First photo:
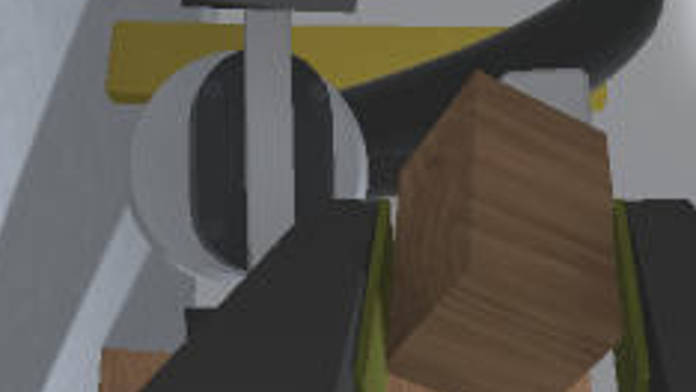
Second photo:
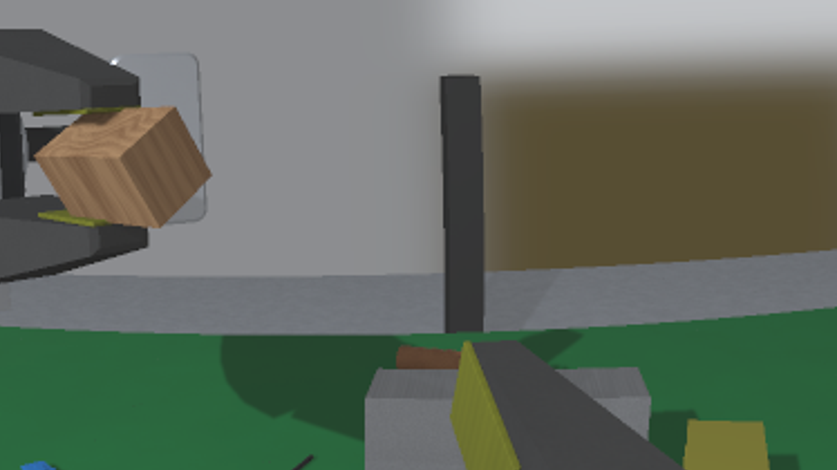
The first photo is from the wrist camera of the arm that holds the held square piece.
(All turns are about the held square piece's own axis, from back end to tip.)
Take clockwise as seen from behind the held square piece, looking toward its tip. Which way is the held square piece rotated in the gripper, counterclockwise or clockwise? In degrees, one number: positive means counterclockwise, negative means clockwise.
-31.7

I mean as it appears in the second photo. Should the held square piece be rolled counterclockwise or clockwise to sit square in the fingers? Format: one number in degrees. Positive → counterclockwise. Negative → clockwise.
-31.7

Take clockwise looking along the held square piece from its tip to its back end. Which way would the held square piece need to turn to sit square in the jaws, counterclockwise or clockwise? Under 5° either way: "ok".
Clockwise

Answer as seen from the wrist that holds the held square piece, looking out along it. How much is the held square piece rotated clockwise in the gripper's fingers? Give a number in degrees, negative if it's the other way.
31.7
